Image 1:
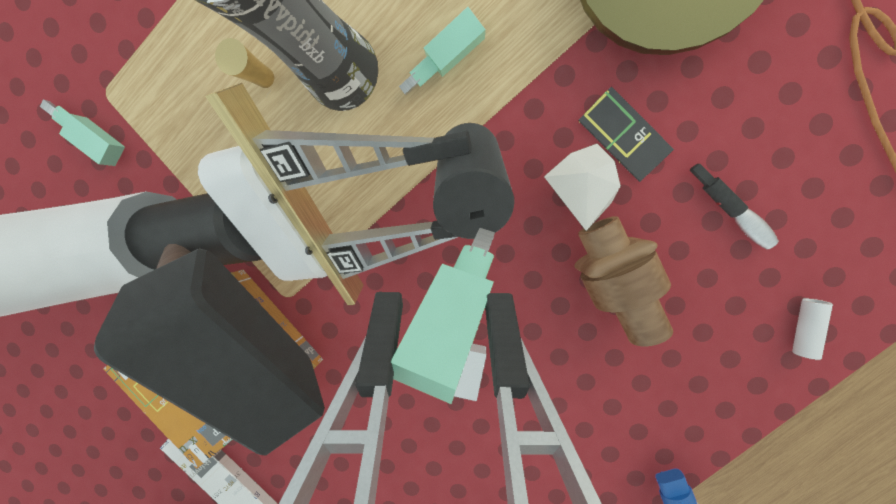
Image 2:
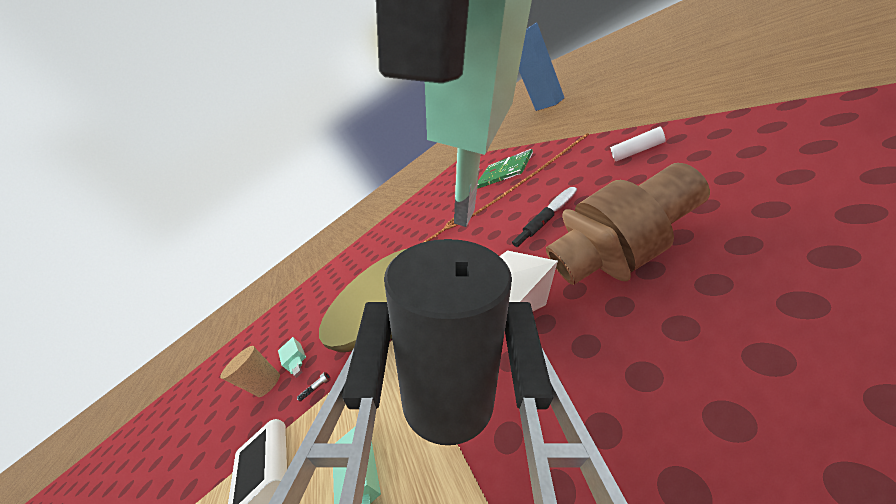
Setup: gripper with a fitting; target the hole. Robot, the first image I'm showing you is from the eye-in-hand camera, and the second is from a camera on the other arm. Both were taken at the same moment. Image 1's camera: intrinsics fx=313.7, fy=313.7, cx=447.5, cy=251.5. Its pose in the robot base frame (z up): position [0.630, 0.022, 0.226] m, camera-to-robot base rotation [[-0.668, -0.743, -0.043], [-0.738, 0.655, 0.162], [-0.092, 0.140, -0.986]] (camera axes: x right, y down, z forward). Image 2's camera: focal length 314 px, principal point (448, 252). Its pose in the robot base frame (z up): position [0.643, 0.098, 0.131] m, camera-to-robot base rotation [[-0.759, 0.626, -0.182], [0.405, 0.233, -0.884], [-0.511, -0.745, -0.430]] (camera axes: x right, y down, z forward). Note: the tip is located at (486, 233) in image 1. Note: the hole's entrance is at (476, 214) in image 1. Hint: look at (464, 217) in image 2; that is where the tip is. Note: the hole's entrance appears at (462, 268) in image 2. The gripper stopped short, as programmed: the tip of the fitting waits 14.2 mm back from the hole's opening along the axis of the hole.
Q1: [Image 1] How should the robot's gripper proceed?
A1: Tilt the fitting's rear end 20 deg right and 3 deg to the near side, pivoting on its tip. Twist it 22 deg counterclockwise, as seen from its rear end. Move the fitting 3.1 mm left. Then push it straight in.
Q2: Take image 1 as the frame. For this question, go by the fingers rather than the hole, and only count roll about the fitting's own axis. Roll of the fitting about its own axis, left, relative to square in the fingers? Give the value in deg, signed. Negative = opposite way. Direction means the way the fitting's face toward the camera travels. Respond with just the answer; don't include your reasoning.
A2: -5
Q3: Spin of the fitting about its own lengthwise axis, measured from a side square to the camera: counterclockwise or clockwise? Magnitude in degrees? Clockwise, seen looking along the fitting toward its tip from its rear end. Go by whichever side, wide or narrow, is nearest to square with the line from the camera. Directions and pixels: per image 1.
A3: 7 deg counterclockwise
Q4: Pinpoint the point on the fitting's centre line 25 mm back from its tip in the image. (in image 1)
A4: (466, 278)
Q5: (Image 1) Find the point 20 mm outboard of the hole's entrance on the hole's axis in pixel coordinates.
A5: (479, 242)
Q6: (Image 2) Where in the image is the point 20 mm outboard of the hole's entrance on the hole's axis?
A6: (464, 201)
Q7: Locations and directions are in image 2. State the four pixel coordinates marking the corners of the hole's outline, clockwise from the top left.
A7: (455, 262), (467, 262), (469, 276), (455, 276)
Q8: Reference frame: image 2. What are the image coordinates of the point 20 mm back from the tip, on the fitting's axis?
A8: (469, 151)
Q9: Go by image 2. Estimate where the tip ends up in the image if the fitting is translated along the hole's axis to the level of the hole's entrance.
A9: (462, 262)
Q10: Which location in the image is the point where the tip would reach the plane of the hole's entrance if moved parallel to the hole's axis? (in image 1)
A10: (483, 213)
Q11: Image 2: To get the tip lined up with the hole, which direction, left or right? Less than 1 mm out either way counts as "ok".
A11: ok
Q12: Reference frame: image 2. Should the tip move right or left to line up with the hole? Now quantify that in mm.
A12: 0.2 mm left
